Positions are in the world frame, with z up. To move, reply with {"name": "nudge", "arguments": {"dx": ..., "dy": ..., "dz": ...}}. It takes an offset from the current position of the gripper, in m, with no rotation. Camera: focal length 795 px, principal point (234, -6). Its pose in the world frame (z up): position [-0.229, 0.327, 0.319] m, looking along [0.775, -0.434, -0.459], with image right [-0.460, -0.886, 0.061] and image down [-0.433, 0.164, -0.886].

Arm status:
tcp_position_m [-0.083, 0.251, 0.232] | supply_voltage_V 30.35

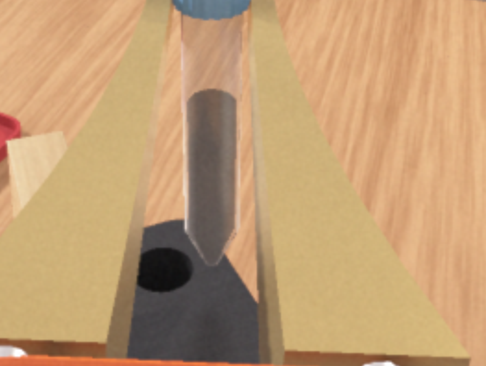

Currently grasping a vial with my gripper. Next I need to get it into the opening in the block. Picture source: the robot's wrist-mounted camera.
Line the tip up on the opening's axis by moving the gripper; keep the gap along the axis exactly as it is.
{"name": "nudge", "arguments": {"dx": 0.013, "dy": 0.010, "dz": -0.001}}
